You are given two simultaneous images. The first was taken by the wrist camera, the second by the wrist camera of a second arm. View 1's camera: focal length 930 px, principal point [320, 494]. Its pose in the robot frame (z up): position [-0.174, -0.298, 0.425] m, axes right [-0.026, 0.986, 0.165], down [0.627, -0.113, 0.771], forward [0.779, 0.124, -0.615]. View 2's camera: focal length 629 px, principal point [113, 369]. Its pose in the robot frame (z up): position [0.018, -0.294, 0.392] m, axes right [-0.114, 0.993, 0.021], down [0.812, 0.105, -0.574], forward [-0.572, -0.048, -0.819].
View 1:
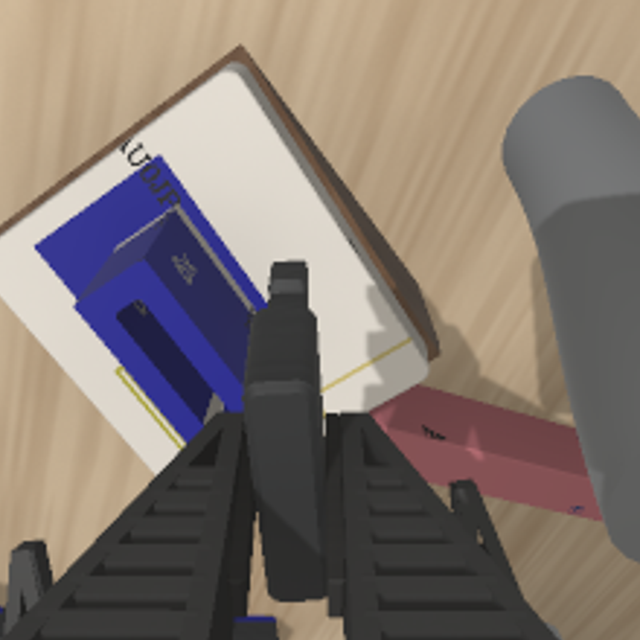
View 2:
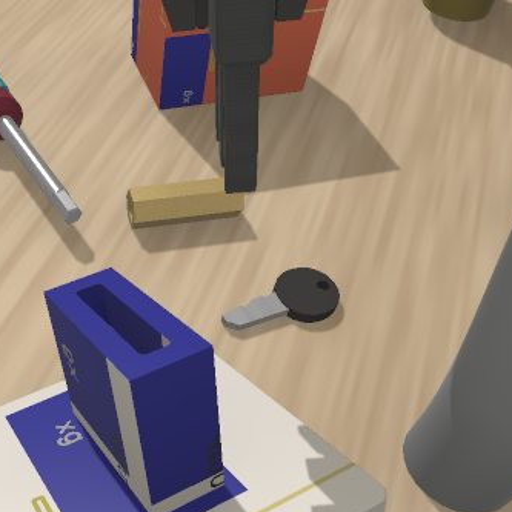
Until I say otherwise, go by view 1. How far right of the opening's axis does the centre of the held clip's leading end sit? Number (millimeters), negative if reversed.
16.6
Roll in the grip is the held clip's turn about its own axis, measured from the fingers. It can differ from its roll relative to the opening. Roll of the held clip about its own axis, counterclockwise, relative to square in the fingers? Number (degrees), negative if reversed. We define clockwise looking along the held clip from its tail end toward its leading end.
4
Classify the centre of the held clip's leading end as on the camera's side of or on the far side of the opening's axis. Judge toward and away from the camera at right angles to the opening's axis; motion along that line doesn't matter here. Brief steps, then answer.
View 1: leading end at [296, 342], opening at [179, 372]
View 2: leading end at [234, 161], opening at [118, 315]
Let g be the gap along the axis, d the offset away from view 1's camera, and s the offset to the right in view 1
s ≈ 16.6 mm
In view 1 it looks -10.9 mm out along the axis: 0.46 g + 0.88 d - 0.09 s = -10.9
In view 2 it looks 23.7 mm out along the axis: 0.87 g - 0.43 d - 0.25 s = 23.7
Solving: g = 21.2 mm, d = -21.8 mm
=> Camera's side
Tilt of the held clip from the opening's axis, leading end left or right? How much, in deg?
Left, 4°
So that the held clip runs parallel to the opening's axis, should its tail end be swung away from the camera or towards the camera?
Towards
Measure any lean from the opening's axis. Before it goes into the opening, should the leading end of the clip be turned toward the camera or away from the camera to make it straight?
away
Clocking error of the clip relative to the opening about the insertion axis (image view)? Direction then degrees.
CW 30 deg
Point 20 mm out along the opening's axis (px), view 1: [157, 425]
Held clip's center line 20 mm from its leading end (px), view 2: [235, 40]
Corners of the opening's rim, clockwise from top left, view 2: [74, 292], [100, 282], [172, 343], [141, 356]
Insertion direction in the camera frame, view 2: [0.16, 0.81, 0.57]
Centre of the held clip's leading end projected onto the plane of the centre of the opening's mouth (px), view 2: [239, 267]
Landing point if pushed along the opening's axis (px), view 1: [305, 291]
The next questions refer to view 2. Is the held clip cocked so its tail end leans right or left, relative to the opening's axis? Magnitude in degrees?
Right, 2°
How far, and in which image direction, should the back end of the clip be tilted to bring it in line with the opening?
2° to the left
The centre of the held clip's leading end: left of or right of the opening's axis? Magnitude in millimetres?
Right, 24.1 mm
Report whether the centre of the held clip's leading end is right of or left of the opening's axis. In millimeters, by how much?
Right, 24.1 mm
